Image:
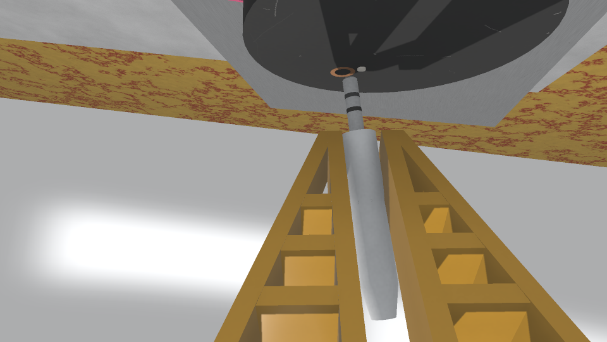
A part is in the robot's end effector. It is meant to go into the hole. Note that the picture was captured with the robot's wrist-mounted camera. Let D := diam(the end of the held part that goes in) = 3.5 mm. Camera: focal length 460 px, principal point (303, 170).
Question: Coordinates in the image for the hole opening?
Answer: (342, 71)

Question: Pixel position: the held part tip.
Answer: (349, 78)

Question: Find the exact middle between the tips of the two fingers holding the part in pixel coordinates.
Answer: (360, 147)

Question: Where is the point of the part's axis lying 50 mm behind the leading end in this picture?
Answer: (380, 293)

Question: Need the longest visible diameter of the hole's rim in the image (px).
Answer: 16 px

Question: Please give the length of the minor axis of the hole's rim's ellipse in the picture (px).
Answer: 6 px

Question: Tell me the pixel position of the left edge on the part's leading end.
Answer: (344, 78)

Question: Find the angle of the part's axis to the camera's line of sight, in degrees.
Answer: 69°

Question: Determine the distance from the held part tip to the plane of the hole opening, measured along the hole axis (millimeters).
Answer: 1.6 mm

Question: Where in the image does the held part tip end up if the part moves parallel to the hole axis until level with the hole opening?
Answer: (349, 71)

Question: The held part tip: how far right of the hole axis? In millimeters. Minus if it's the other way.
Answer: 1.6

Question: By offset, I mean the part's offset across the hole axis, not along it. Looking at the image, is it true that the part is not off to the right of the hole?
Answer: No
